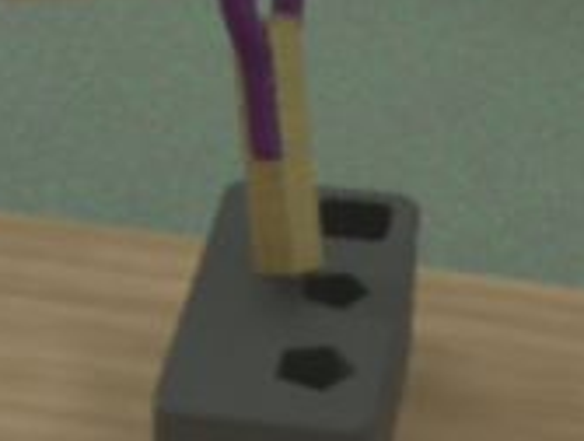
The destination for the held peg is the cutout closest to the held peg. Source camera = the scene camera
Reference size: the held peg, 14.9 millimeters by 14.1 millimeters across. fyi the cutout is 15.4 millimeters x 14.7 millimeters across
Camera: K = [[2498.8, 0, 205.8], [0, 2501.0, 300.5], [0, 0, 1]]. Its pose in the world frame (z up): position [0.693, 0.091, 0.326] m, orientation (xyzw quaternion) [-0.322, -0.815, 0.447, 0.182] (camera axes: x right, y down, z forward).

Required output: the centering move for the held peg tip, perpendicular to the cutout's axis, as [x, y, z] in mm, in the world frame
[-5.9, 8.3, 0.0]
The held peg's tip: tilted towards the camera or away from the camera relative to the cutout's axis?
towards
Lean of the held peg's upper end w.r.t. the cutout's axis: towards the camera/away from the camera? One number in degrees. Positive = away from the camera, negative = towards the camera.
19
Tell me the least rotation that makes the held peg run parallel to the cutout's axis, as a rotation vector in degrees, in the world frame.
[-19, 9, 0]
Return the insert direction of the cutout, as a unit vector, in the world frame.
[0.00, 0.00, -1.00]
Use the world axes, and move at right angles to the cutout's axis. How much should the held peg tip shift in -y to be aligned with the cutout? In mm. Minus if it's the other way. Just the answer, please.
-8.3
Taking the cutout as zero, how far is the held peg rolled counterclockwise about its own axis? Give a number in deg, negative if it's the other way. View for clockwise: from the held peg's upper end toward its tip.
1
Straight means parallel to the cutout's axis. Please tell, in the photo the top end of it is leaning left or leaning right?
left
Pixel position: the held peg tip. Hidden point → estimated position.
(287,271)
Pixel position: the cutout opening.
(334,289)
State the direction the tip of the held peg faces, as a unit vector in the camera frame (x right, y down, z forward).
[0.11, 0.97, 0.22]
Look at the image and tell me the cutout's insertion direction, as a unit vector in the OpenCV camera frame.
[-0.01, 0.85, 0.53]
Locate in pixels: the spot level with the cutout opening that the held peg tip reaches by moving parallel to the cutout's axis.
(287,284)
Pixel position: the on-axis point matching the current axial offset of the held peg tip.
(334,276)
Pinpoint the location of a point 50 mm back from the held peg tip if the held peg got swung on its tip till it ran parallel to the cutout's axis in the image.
(294,63)
